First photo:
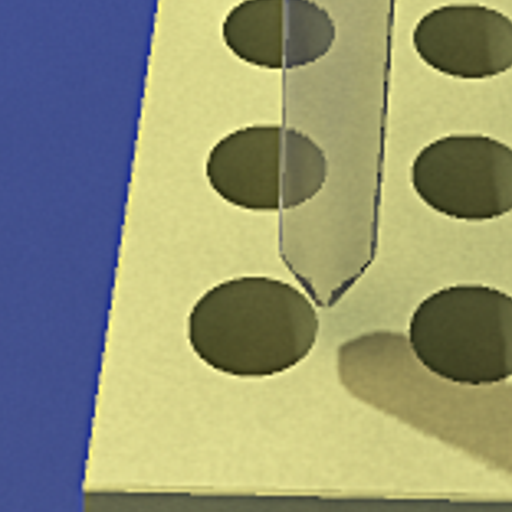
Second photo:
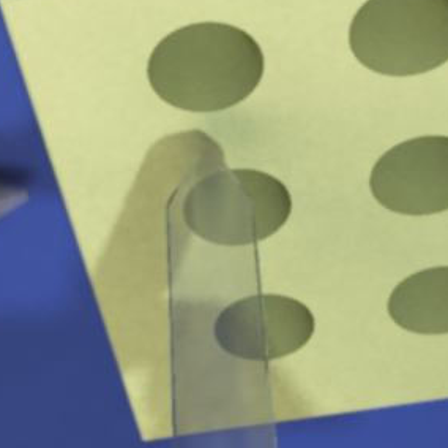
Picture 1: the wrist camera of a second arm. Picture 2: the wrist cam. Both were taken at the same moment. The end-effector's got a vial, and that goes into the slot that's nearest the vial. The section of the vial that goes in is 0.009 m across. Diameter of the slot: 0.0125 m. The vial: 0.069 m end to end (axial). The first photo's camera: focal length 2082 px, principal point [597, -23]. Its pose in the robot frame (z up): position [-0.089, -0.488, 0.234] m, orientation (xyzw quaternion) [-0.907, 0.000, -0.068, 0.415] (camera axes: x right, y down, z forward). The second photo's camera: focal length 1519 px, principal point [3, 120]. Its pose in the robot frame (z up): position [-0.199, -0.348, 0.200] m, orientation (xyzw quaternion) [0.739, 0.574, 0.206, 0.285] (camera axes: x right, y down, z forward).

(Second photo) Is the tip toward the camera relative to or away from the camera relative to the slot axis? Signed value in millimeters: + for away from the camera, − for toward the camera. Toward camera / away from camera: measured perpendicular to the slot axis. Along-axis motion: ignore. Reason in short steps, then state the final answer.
The second photo: tip at [207, 156], slot at [205, 68]
The first photo: tip at [325, 298], slot at [253, 325]
Let g be the gap along the axis, d the offset away from the second photo's camera, and s the offset to the right in the second photo
s ≈ -0.9 mm
In the second photo it looks 9.3 mm out along the axis: 0.64 g + 0.77 d = 9.3
In the first photo it looks 6.7 mm across the axis (right is positive): 0.99 d + 0.13 s = 6.7
Solving: g = 6.2 mm, d = 6.9 mm
Answer: 6.9
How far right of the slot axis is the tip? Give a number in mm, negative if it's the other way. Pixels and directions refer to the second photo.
-0.9
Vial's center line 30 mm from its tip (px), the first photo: [335, 81]
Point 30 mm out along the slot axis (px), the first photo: [258, 108]
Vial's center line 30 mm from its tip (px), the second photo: [220, 376]
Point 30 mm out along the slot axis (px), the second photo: [230, 274]
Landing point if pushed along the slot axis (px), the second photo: [202, 117]
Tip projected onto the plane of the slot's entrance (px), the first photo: [322, 340]
